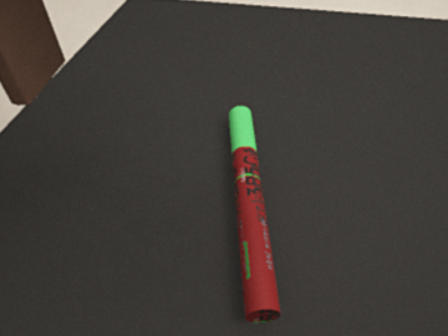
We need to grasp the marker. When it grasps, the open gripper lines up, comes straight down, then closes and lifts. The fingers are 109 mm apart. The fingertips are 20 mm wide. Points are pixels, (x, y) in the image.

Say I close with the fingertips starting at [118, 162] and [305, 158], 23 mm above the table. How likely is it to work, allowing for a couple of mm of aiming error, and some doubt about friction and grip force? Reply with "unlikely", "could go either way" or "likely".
unlikely
